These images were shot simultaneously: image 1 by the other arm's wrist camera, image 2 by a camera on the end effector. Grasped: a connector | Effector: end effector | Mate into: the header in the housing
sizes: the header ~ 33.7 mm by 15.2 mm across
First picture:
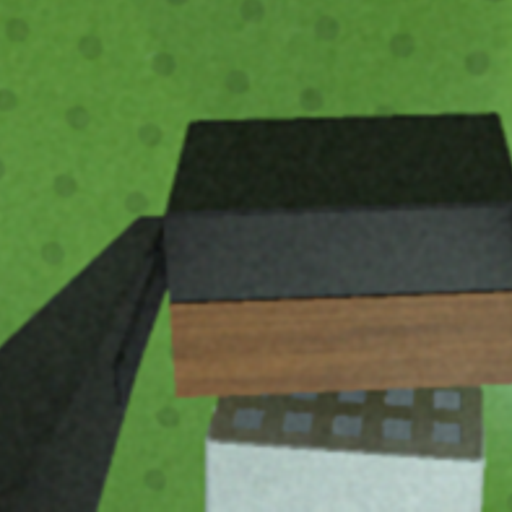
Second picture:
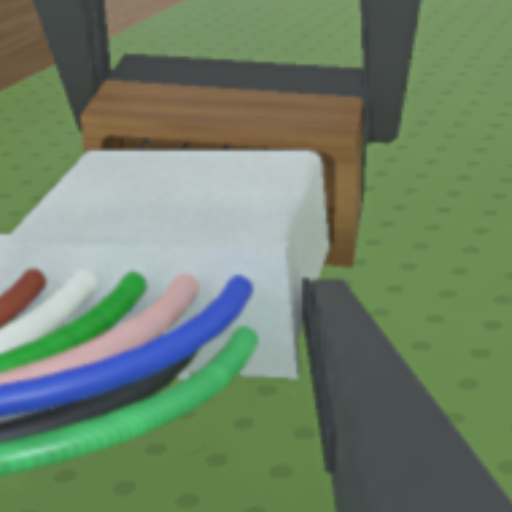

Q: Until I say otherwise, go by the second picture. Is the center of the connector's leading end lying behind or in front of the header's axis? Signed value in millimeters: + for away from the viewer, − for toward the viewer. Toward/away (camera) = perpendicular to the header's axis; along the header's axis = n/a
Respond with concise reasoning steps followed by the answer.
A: The second picture: leading end at [203, 201], header at [216, 191]
The first picture: leading end at [349, 409], header at [348, 329]
Let g be the gap along the axis, d the offset away from the second picture's camera, and s the offset to the right in the second picture
s ≈ -1.1 mm
In the second picture it looks 1.9 mm out along the axis: 0.52 g + 0.85 d + 0.01 s = 1.9
In the first picture it looks 9.1 mm out along the axis: 0.78 g - 0.59 d - 0.21 s = 9.1
Solving: g = 8.9 mm, d = -3.2 mm
So: -3.2

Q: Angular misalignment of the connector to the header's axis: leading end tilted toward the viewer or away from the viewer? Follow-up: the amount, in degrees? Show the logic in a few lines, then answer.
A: Leading end at [203, 201]
20 mm back along its center line: [160, 271]
If it were straight, that would be at [169, 285]
The difference has a component of 9.9 px toward the viewer
At about 7.02 px/mm, that's 9.9 / 7.02 = 1.4 mm
Its tail end leans asin(1.4 / 20) = 4° that way, so its leading end points away from the viewer
So: 4° away

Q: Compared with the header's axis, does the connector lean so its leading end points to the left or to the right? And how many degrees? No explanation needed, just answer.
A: 4° right

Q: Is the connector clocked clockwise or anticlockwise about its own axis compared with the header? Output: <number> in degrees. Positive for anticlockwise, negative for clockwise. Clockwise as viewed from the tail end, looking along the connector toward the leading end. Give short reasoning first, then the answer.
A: Across its leading end, its midline runs from [89, 199] to [325, 203]
Matched to the header, that would run from [88, 187] to [325, 215]
So it's rolled about 6° anticlockwise
So: 6
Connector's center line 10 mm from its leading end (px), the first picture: [346, 479]
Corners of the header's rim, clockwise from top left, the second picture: [100, 134], [335, 153], [334, 249], [105, 226]
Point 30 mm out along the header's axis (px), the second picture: [167, 316]
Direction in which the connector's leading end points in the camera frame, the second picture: [0.28, -0.22, 0.93]
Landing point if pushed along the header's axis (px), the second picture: [216, 169]
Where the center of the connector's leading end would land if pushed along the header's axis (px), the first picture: [348, 348]

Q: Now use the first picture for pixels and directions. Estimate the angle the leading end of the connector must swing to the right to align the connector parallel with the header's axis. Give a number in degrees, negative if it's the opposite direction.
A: -3

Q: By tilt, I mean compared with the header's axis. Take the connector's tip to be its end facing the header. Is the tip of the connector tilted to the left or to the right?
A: The tip is tilted to the right.

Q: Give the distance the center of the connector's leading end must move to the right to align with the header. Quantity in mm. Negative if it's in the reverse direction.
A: 0.0
